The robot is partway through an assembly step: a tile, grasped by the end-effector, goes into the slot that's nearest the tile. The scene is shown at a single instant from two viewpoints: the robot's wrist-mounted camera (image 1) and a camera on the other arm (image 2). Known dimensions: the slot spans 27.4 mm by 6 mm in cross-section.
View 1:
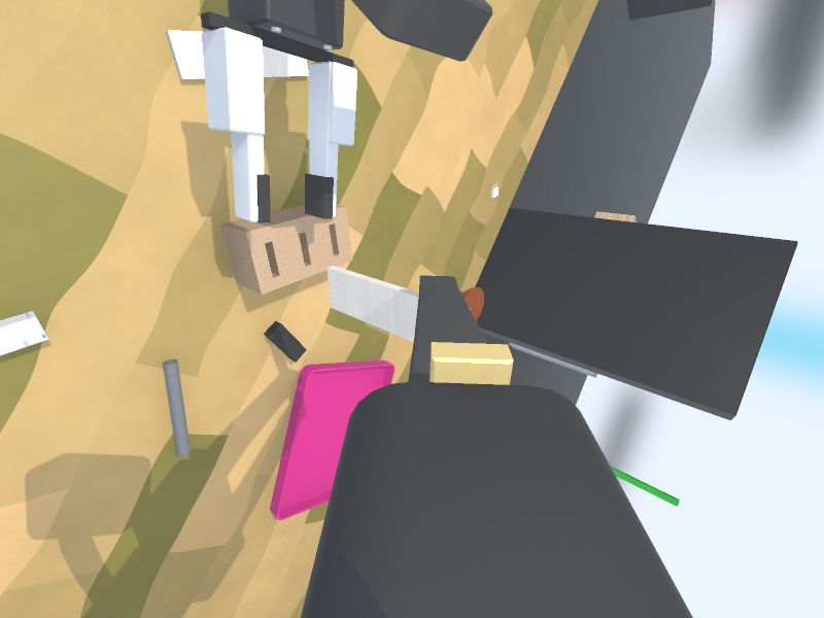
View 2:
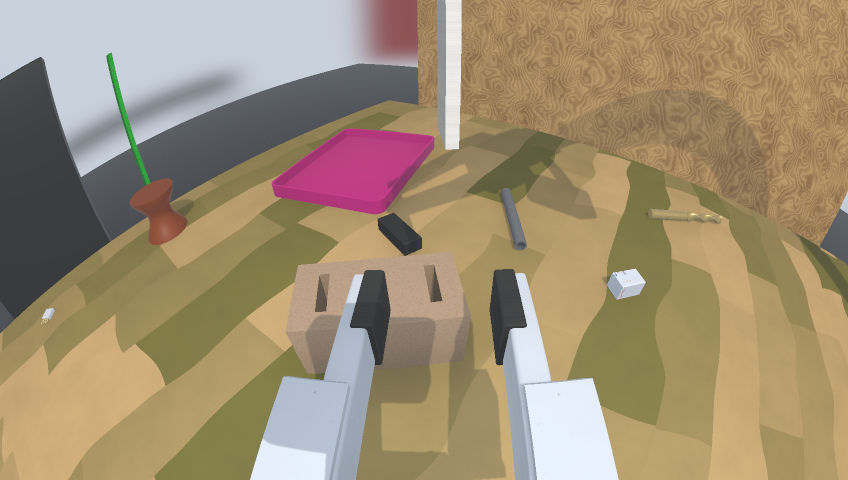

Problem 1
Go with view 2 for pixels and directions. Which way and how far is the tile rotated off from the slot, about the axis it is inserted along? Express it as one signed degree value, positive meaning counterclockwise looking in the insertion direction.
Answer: -4°
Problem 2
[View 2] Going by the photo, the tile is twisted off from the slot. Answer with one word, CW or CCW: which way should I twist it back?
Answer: CCW
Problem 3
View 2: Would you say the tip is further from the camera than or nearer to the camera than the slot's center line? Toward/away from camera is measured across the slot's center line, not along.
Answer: Further
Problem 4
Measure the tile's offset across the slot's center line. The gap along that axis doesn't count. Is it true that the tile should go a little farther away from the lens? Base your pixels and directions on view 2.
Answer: No
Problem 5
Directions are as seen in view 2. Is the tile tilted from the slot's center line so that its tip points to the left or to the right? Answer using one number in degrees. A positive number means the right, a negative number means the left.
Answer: 1
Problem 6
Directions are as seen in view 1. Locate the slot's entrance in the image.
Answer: (272, 260)
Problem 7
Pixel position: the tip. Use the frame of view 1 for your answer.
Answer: (331, 286)
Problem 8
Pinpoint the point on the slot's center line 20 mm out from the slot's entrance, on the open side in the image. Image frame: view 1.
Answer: (286, 265)
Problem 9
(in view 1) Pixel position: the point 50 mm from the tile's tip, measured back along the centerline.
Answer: (389, 308)
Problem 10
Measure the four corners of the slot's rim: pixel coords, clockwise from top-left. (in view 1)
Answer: (264, 243), (272, 241), (279, 275), (272, 278)
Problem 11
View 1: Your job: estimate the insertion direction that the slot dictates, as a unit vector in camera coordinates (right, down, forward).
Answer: [-0.73, -0.27, 0.63]
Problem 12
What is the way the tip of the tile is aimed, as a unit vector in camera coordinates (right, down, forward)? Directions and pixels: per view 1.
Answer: [-0.74, -0.27, 0.61]
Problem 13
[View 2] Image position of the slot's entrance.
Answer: (432, 282)
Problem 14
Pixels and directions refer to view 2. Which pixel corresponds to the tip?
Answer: (447, 136)
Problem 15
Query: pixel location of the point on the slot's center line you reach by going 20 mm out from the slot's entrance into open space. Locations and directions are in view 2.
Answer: (433, 253)
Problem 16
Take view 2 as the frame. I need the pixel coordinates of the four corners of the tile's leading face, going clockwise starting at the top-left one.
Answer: (437, 126), (449, 126), (458, 149), (445, 149)
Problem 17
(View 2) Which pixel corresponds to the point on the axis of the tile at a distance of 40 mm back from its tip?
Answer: (448, 35)
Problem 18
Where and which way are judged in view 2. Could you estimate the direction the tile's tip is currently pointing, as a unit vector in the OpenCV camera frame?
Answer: [0.02, 0.79, 0.62]
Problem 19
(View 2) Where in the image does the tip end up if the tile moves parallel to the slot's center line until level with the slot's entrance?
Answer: (442, 281)
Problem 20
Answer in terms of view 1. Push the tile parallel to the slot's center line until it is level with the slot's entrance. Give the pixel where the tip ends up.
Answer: (266, 262)
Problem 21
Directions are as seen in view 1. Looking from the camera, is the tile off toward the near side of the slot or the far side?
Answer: Near side
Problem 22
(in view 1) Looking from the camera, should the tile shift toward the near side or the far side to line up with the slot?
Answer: Far side
